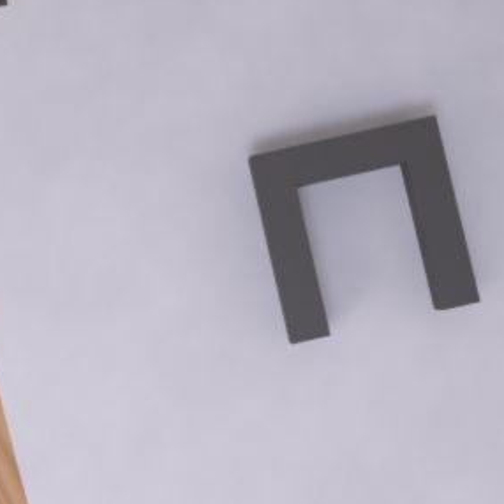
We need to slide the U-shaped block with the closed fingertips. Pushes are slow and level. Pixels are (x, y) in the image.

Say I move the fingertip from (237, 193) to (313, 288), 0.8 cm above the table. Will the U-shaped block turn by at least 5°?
Yes.
